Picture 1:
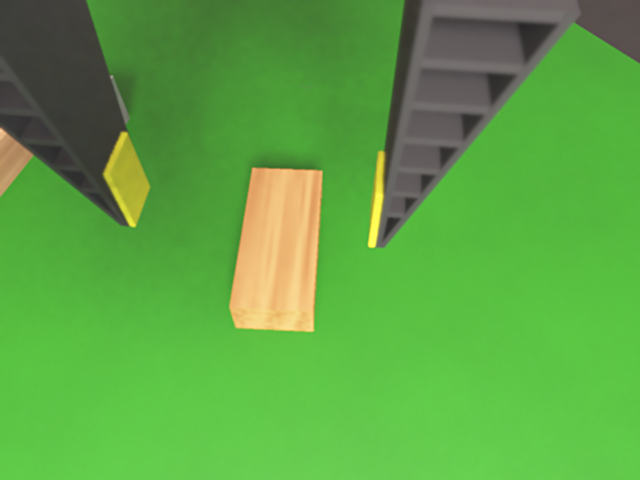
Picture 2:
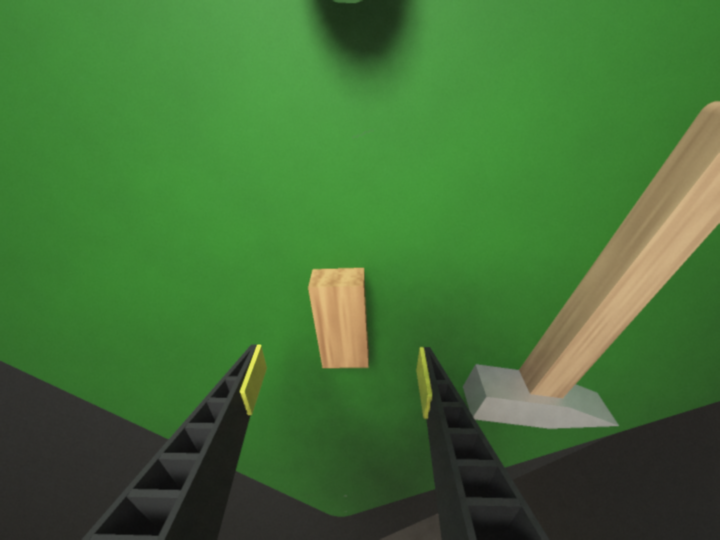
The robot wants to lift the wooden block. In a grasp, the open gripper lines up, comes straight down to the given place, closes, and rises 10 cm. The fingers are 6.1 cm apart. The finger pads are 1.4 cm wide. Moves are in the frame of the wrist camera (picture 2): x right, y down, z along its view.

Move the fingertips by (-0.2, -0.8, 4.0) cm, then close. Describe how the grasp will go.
It's held firmly, and lifts cleanly.

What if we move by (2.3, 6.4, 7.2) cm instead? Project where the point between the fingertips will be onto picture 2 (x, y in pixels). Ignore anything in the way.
(384, 428)

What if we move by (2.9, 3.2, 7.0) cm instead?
(394, 379)

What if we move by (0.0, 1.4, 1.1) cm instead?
(342, 382)

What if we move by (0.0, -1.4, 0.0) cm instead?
(340, 321)

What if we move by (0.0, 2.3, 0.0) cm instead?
(340, 415)

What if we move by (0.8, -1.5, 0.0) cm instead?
(360, 318)
